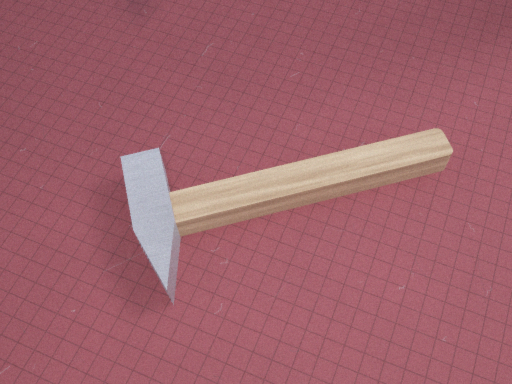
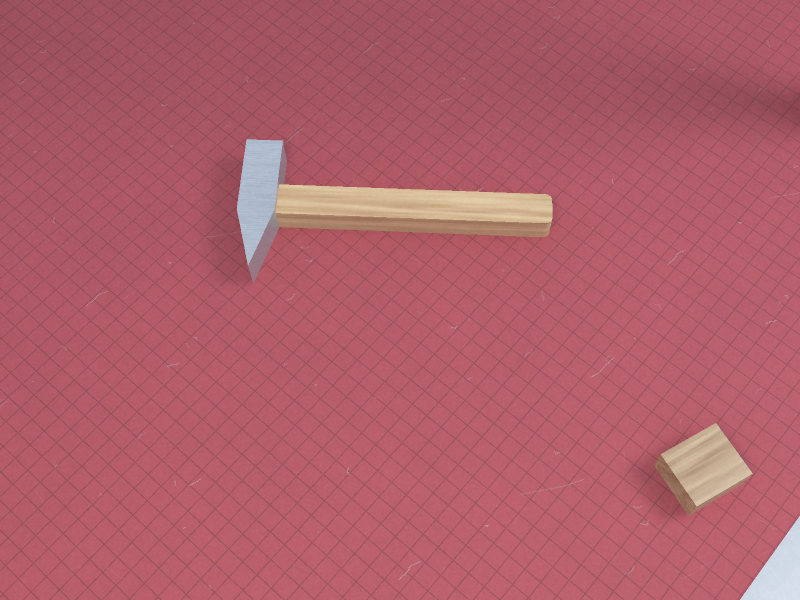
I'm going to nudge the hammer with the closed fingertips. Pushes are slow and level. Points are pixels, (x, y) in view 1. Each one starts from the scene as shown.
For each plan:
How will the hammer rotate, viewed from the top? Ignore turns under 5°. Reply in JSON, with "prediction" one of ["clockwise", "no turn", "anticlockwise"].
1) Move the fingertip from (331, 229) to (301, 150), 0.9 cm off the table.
{"prediction": "anticlockwise"}
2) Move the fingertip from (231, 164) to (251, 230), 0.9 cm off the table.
{"prediction": "clockwise"}
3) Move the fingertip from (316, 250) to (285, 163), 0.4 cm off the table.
{"prediction": "anticlockwise"}
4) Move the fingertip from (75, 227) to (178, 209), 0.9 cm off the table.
{"prediction": "no turn"}
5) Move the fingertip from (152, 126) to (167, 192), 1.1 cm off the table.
{"prediction": "no turn"}
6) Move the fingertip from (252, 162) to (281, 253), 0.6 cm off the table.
{"prediction": "clockwise"}
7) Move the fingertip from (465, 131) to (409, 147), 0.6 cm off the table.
{"prediction": "no turn"}
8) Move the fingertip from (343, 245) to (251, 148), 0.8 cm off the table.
{"prediction": "anticlockwise"}
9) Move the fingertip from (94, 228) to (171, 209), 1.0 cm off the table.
{"prediction": "no turn"}
